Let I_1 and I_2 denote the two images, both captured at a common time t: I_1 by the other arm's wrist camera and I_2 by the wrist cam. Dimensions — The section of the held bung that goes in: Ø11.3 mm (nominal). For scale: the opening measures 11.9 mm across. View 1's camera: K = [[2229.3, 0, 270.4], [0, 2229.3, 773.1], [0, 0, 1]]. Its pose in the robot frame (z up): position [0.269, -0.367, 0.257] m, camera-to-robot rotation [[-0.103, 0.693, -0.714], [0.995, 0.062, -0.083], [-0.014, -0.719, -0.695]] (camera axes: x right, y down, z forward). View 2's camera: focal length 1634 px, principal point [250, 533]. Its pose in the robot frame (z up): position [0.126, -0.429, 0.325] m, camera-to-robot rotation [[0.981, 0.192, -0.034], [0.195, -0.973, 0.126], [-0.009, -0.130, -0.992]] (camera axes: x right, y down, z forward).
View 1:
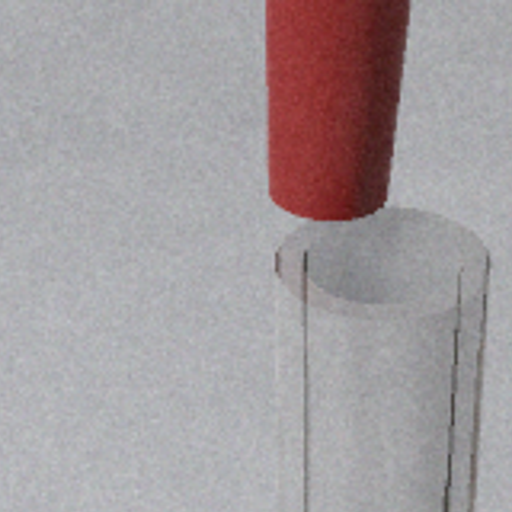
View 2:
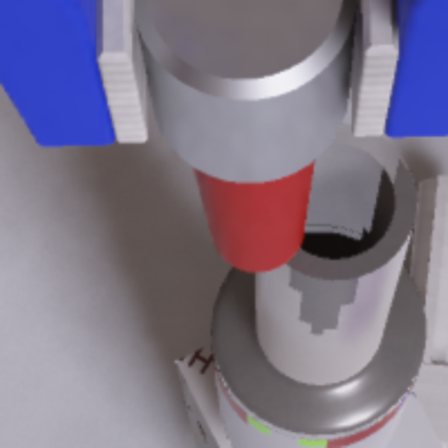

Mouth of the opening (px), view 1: [382, 261]
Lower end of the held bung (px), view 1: [328, 191]
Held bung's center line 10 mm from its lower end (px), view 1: [334, 68]
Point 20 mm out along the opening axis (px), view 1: [388, 6]
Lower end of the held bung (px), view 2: [257, 227]
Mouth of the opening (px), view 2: [335, 201]
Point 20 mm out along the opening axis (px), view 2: [345, 125]
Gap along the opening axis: 1.7 mm
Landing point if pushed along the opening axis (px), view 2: [257, 232]
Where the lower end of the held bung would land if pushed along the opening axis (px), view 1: [328, 211]

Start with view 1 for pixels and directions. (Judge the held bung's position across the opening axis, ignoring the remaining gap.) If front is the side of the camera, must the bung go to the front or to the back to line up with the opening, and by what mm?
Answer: To the front, 7.2 mm.

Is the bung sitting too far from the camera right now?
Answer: Yes

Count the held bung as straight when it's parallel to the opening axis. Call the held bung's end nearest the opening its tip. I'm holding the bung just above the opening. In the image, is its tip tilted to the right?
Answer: No

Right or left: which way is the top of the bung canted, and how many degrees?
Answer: Right, 2 degrees

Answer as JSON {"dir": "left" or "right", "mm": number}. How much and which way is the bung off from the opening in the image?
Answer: {"dir": "left", "mm": 4.2}

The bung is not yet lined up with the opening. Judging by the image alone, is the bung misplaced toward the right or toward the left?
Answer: Toward the left
